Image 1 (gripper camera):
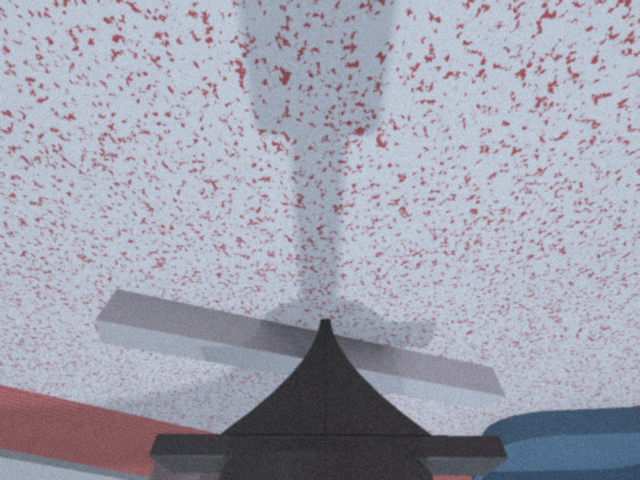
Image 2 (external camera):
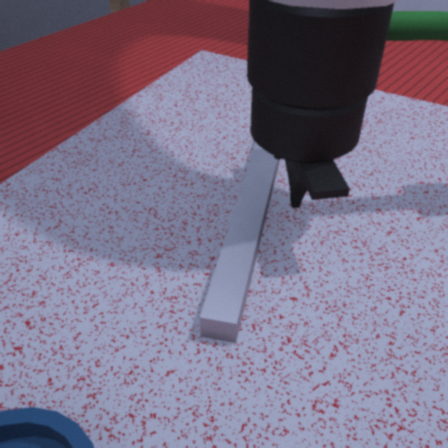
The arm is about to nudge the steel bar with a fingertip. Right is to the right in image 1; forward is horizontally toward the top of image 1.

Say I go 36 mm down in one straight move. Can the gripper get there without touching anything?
No
